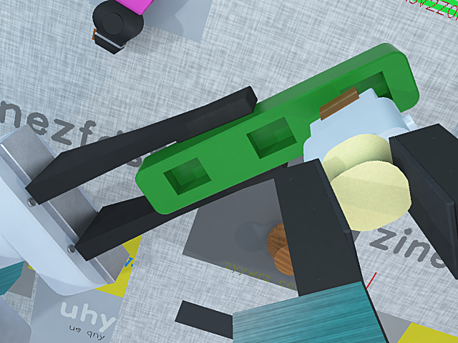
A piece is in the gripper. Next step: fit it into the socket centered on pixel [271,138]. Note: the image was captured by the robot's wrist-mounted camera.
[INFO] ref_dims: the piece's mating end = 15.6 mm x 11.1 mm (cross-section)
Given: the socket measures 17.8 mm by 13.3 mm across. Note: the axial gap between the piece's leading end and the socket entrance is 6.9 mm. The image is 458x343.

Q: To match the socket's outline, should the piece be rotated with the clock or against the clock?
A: with
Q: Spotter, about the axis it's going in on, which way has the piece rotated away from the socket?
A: Counterclockwise
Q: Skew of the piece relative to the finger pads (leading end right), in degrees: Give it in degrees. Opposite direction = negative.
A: 8
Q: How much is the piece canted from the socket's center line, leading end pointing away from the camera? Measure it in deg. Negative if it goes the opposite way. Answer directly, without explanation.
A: -1
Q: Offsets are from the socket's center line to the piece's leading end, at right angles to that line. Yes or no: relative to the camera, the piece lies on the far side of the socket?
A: No
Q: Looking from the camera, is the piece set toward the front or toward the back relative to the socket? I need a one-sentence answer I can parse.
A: It is set toward the front.
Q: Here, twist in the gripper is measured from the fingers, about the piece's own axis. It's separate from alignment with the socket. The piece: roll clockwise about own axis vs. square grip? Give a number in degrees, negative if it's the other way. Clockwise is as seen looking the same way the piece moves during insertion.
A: -19
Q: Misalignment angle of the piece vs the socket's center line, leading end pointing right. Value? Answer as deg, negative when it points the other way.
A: 4
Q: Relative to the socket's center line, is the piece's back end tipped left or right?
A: Left
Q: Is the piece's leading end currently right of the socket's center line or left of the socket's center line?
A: Right
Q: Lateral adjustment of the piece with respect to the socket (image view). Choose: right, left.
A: Left
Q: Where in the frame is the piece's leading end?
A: (343, 107)
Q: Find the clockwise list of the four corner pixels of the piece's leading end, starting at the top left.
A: (320, 107), (353, 86), (367, 107), (334, 127)
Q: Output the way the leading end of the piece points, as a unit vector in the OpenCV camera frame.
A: [0.12, -0.50, 0.86]
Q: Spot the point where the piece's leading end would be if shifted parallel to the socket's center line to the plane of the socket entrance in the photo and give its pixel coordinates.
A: (340, 101)
